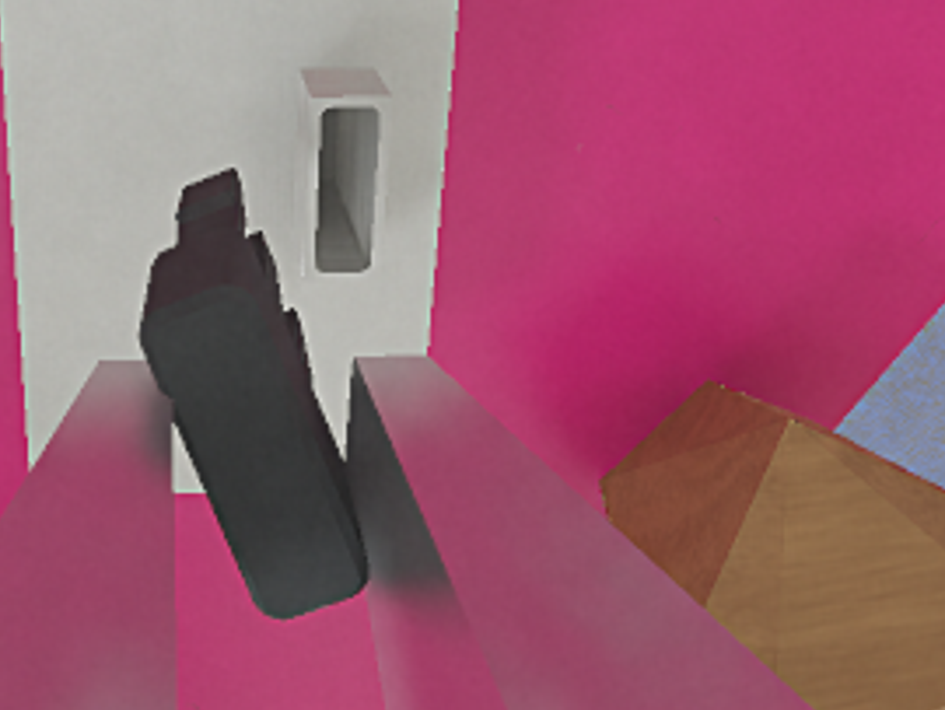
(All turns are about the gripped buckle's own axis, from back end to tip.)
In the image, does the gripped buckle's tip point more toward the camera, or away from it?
Away
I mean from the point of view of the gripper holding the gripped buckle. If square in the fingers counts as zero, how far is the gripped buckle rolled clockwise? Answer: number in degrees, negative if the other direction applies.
-22
